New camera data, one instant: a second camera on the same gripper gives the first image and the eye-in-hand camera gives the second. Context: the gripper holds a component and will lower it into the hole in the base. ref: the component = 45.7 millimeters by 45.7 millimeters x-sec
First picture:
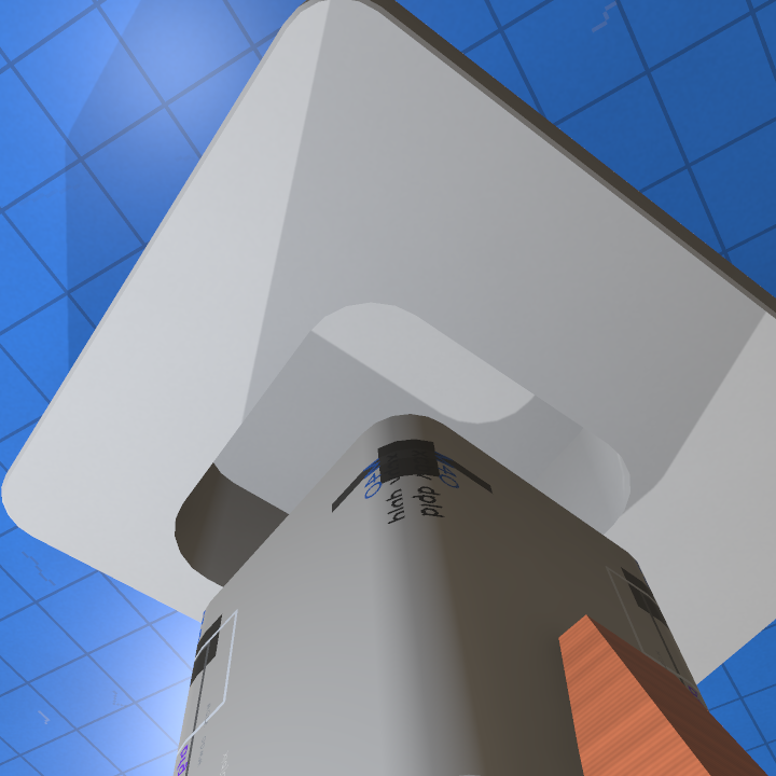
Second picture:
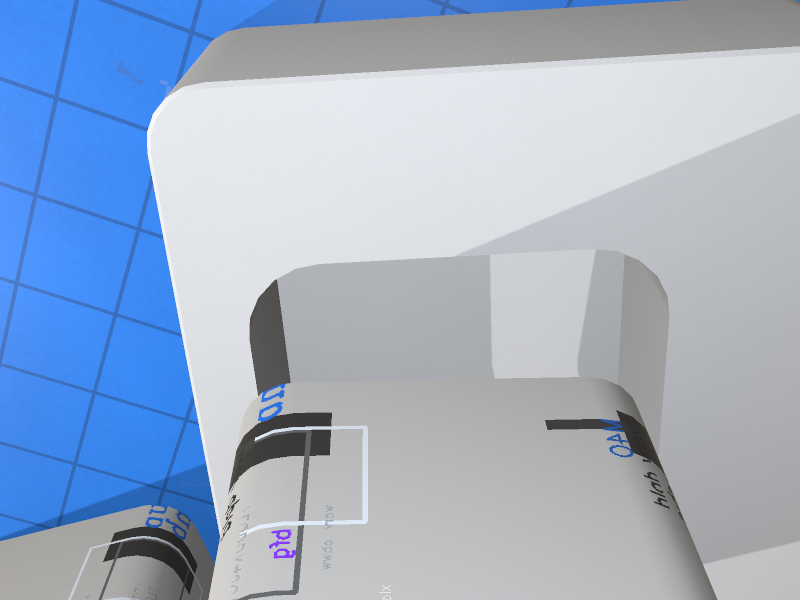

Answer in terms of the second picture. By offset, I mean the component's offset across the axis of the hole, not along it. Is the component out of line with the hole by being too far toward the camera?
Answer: No
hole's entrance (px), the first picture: (399, 514)
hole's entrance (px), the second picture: (462, 436)
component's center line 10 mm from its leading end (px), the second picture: (443, 592)
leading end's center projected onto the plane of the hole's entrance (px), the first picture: (419, 552)
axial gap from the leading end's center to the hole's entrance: 11 mm
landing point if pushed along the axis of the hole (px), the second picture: (435, 476)
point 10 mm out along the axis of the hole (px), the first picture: (400, 559)
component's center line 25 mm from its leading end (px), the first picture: (443, 760)
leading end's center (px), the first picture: (422, 603)
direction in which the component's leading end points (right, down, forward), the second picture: [-0.03, -0.50, 0.87]
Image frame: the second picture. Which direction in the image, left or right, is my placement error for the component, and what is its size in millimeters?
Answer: Left, 4 mm
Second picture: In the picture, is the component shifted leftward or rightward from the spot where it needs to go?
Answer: It's shifted leftward.
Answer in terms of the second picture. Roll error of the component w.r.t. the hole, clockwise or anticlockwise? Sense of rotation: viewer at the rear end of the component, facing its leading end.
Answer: clockwise
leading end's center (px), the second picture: (438, 530)
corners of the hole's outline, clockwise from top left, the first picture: (352, 273), (660, 479), (435, 699), (149, 548)
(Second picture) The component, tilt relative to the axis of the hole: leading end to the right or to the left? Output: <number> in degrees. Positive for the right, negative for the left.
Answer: -2
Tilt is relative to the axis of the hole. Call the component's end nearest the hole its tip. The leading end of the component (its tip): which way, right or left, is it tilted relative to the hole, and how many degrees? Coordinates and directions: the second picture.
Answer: Left, 2°
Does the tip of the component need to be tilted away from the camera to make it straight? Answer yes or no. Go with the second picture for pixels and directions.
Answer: yes
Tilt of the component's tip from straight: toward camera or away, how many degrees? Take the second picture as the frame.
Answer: Toward, 3°
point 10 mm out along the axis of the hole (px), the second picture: (466, 484)
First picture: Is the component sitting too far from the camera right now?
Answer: Yes
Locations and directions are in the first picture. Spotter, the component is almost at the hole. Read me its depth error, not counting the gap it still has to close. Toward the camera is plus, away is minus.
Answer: -7 mm
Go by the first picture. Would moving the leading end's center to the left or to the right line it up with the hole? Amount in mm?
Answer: left, 3 mm
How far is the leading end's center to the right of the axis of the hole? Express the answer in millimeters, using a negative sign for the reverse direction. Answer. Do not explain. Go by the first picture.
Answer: 3
